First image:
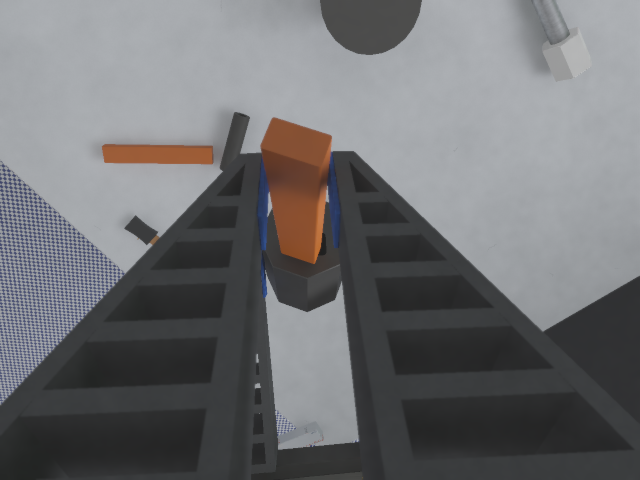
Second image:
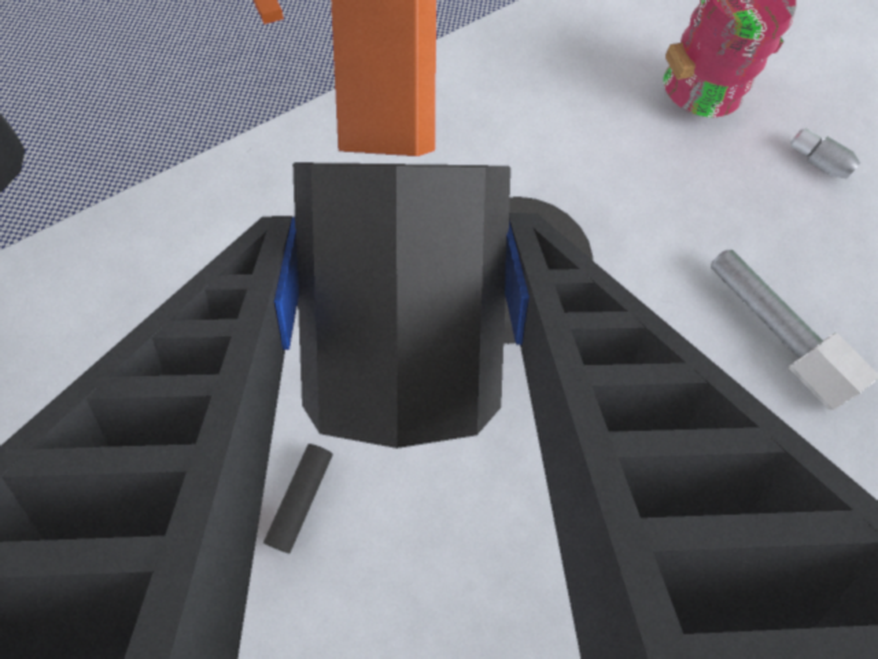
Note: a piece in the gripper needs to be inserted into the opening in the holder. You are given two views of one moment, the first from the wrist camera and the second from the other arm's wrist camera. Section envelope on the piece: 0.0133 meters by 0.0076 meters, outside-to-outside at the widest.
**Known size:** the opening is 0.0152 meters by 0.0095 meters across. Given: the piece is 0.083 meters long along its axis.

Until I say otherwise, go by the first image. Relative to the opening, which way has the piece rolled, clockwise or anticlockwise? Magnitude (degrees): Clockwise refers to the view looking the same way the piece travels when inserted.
Clockwise, 21°
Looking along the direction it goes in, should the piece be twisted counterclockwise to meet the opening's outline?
Yes.
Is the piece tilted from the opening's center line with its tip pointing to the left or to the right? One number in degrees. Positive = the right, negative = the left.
0
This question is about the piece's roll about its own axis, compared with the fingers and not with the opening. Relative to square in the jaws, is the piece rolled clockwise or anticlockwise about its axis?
Clockwise
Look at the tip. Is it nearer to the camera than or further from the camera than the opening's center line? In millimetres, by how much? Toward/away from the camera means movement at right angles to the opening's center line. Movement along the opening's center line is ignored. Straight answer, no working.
Nearer, 3 mm
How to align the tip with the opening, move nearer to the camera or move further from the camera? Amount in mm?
Further, 3 mm
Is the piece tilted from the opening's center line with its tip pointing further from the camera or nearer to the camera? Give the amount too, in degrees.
Further, 9°
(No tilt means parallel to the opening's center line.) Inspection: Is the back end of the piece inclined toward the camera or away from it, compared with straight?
The back end is inclined 9° toward the camera.
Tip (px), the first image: [301, 249]
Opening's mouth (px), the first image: [306, 244]
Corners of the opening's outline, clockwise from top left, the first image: [285, 233], [325, 232], [326, 255], [286, 256]
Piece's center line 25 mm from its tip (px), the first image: [300, 228]
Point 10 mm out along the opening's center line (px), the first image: [306, 232]
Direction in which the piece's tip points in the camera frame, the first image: [-0.03, 0.29, 0.96]
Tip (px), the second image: [387, 151]
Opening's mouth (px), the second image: [400, 163]
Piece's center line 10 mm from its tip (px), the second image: [385, 81]
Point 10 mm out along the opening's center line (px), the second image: [400, 96]
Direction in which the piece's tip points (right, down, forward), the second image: [-0.01, 0.92, 0.39]
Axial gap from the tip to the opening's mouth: 2 mm
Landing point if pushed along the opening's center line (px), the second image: [387, 163]
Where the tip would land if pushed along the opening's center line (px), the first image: [301, 251]
